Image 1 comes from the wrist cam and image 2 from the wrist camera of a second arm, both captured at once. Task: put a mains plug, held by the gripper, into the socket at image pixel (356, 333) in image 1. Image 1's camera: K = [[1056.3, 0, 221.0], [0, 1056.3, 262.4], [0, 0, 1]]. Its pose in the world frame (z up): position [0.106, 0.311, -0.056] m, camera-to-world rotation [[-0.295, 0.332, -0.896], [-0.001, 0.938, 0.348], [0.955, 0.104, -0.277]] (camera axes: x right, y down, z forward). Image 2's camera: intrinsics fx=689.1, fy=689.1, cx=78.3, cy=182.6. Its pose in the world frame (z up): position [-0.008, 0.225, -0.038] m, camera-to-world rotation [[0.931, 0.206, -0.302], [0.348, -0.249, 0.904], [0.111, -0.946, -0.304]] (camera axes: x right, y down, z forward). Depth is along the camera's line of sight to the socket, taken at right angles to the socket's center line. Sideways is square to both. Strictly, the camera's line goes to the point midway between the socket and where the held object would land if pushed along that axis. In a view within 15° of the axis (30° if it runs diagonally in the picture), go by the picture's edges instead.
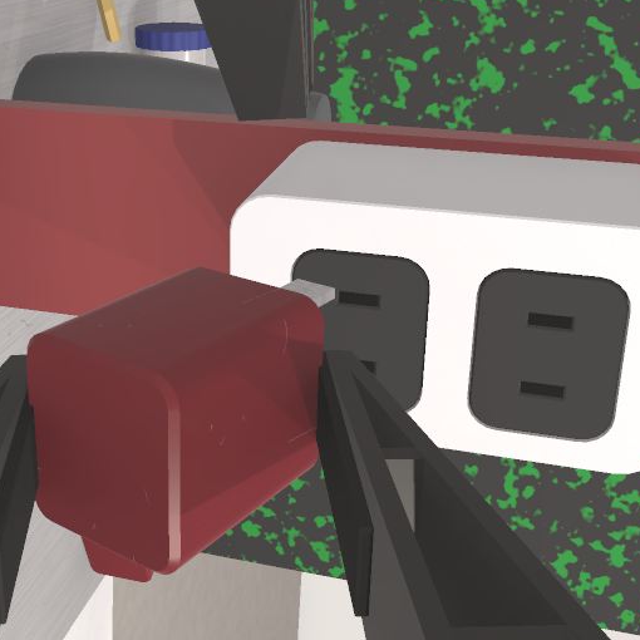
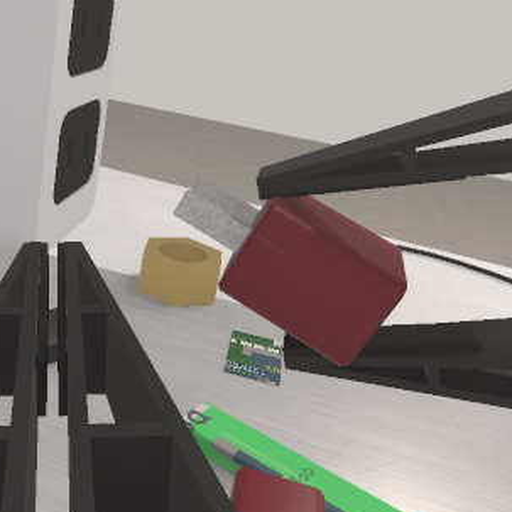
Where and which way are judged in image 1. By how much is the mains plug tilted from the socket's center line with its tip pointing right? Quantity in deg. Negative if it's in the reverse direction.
19
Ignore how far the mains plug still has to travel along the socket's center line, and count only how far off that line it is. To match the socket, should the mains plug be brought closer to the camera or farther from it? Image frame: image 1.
Farther
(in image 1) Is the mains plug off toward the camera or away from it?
toward
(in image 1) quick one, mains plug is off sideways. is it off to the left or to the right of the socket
to the left
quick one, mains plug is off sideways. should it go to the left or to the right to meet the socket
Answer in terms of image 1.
to the right
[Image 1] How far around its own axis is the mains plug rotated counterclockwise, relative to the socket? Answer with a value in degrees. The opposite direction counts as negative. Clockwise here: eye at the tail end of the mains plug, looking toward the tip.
0
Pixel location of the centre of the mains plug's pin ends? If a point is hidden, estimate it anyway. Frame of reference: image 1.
[315, 328]
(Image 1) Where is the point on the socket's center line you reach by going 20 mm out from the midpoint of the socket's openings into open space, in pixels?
[333, 382]
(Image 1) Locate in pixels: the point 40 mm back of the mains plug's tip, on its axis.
[131, 435]
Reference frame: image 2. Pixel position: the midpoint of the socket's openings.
[78, 150]
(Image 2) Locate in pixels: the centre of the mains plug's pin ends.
[186, 193]
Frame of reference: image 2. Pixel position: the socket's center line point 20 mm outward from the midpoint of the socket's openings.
[153, 166]
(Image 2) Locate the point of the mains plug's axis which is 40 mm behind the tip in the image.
[348, 291]
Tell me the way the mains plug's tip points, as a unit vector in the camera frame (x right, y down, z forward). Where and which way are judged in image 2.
[-0.83, -0.52, 0.20]
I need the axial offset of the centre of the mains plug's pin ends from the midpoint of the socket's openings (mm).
31 mm
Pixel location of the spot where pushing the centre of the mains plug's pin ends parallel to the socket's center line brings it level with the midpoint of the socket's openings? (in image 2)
[57, 166]
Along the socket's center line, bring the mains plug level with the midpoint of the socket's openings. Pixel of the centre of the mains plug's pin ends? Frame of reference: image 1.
[355, 257]
